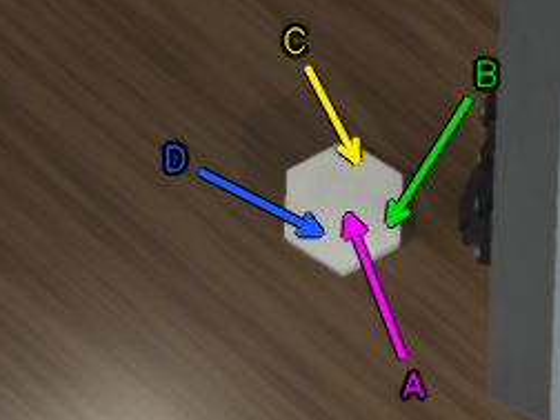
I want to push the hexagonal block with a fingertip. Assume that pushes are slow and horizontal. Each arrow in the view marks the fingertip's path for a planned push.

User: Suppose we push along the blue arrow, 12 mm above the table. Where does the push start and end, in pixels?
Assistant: From (202, 172) to (319, 232)

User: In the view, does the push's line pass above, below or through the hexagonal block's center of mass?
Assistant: Below it

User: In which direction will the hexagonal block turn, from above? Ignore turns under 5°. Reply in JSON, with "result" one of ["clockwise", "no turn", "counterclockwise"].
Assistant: {"result": "counterclockwise"}
